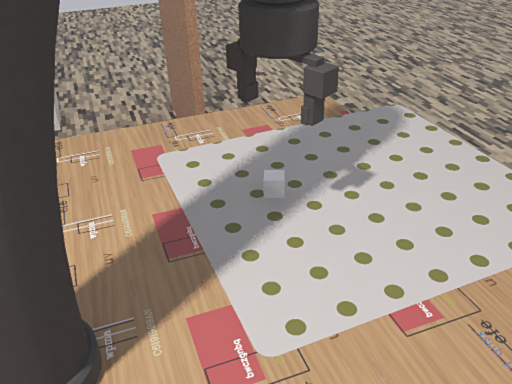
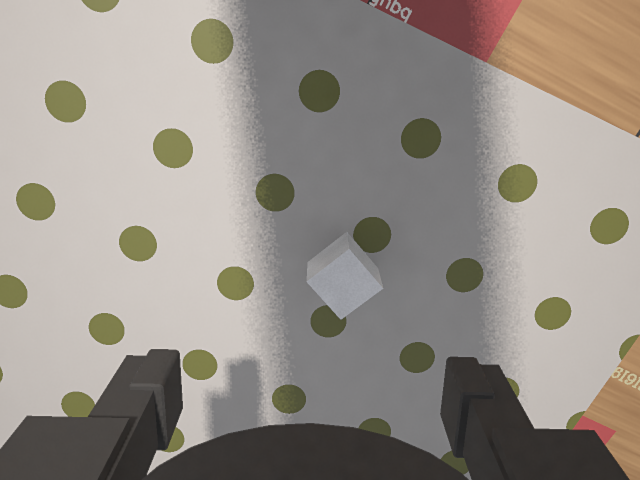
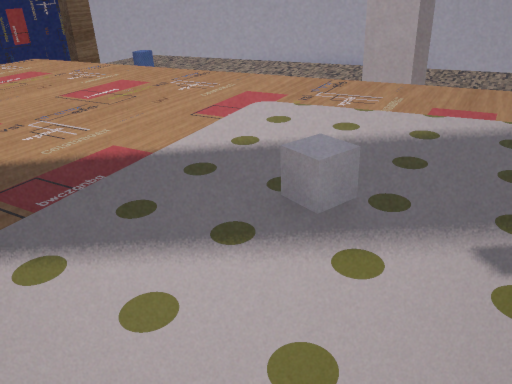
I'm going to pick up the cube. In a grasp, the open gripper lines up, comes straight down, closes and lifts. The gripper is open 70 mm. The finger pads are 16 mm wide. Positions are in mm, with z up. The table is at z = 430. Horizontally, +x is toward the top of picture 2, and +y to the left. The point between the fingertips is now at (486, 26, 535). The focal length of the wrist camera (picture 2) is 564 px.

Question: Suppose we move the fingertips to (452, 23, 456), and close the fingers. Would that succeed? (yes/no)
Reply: no

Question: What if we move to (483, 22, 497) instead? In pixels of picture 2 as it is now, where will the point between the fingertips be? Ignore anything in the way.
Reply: (324, 325)

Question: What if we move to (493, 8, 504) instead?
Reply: (370, 306)
